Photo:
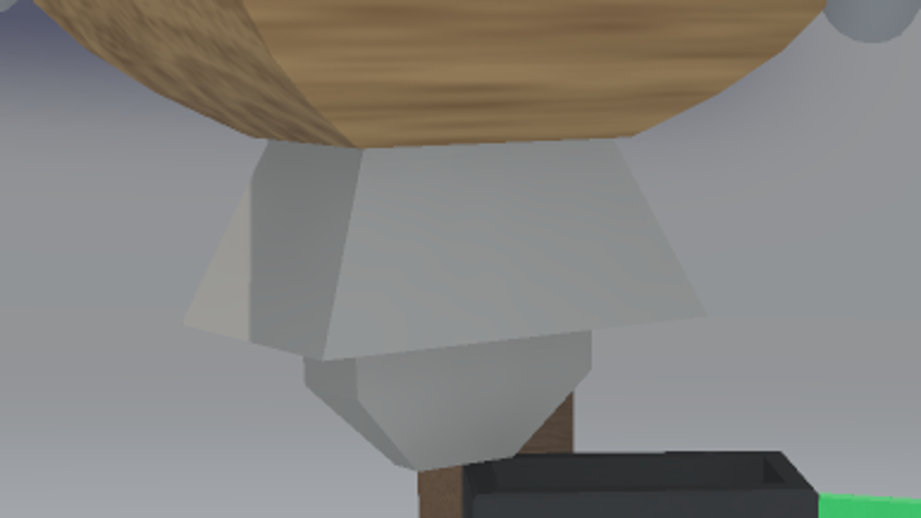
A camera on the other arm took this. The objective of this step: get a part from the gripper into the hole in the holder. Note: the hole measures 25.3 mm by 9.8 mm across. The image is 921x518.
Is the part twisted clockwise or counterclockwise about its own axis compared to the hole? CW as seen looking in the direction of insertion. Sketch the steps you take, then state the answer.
Across its tip, its midline runs from (406, 468) to (501, 453)
Matched to the hole, that would run from (397, 462) to (511, 458)
So it's rolled about 30° counterclockwise
So: counterclockwise
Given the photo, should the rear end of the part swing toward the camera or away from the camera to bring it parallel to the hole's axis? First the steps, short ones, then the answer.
If it were straight, the part would be seen about 76° from end-on
It's seen about 78° from end-on
Its rear end leans 78 - 76 = 2° away from the camera, so its tip points toward the camera
So: toward
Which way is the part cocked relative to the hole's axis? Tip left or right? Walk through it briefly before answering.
Tip at (454, 460)
30 mm back along its center line: (442, 111)
If it were straight, that would be at (451, 112)
The difference has a component of 9.5 px left
At about 11.97 px/mm, that's 9.5 / 11.97 = 0.8 mm
Its rear end leans asin(0.8 / 30) = 2° that way, so its tip points right
So: right
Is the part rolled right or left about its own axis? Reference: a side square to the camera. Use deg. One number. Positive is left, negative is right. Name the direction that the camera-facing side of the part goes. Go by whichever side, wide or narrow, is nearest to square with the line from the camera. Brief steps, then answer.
Across its tip, its midline runs from (406, 468) to (501, 453)
Square to the camera, that would run from (397, 461) to (511, 459)
So it's rolled about 33° right
So: -33
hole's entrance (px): (636, 471)
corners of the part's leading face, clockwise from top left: (395, 464), (490, 450), (513, 456), (417, 471)
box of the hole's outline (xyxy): [490, 456, 786, 487]
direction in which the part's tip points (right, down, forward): [-0.01, 0.95, 0.32]
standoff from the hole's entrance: 0.2 mm
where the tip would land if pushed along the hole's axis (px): (454, 463)
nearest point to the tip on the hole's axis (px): (636, 468)
